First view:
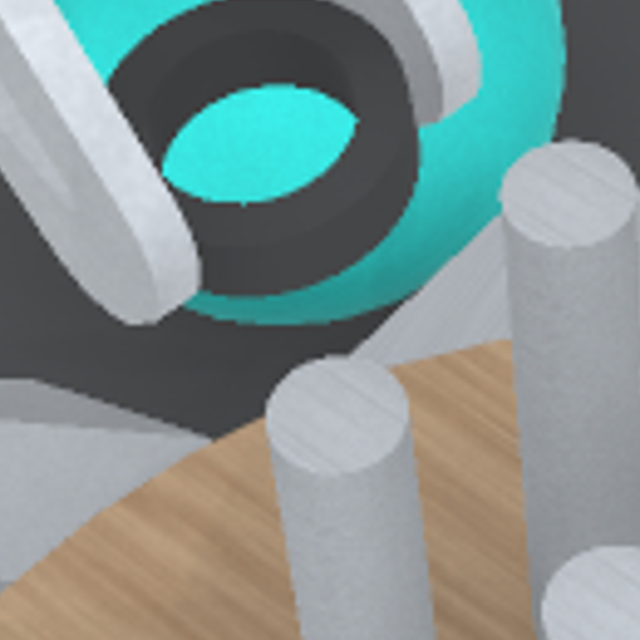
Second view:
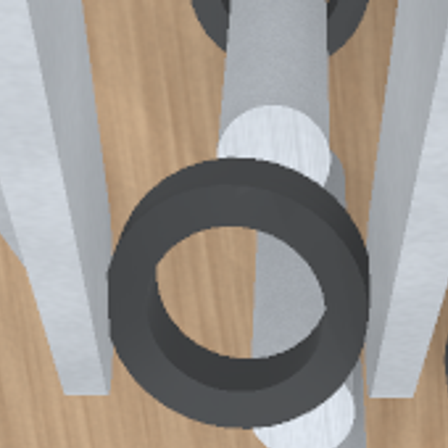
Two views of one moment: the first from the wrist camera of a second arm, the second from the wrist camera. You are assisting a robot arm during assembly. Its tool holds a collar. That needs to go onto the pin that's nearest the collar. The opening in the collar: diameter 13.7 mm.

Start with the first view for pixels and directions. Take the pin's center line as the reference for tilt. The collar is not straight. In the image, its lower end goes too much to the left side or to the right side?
right
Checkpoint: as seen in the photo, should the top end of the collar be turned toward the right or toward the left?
right
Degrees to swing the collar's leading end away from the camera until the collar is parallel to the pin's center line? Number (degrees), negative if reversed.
-2
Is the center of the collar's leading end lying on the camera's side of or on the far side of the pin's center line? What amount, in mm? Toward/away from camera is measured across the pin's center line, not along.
0.2 mm to the camera's side
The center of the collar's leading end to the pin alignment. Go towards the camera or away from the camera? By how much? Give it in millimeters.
0.2 mm away
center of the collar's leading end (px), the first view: (265, 170)
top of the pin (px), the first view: (337, 414)
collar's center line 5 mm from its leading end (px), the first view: (252, 123)
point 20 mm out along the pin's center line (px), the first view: (311, 239)
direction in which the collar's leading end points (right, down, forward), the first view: [0.11, 0.63, 0.77]
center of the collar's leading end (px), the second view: (243, 279)
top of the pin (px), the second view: (273, 160)
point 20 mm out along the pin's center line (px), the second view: (270, 251)
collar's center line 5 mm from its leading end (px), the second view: (236, 306)
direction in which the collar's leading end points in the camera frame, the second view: [0.07, -0.56, 0.83]
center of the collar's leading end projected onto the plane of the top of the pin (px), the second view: (251, 148)
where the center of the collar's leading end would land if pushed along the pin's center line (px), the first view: (305, 422)
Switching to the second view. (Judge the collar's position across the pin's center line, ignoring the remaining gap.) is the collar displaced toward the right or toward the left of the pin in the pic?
toward the left
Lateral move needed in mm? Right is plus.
2.1 mm
